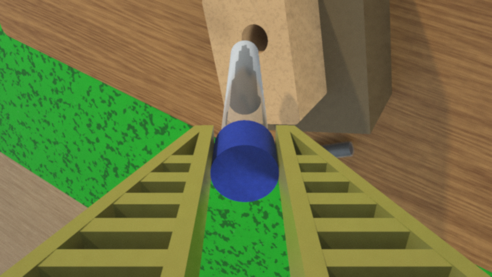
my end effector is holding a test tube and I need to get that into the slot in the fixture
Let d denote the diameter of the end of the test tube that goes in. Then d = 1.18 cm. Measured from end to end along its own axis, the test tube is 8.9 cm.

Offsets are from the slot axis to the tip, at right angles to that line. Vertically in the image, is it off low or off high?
Low
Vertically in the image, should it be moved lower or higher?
Higher
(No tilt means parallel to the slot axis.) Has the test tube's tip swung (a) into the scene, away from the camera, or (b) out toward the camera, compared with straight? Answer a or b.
a
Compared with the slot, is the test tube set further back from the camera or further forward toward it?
Further forward
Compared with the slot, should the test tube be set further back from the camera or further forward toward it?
Further back
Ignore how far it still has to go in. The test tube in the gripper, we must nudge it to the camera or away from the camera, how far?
Away from the camera, 2 mm.
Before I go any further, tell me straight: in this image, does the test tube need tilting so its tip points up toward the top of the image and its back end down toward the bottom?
No
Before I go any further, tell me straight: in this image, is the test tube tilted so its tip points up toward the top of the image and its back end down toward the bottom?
Yes
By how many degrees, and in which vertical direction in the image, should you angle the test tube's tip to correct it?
14° down
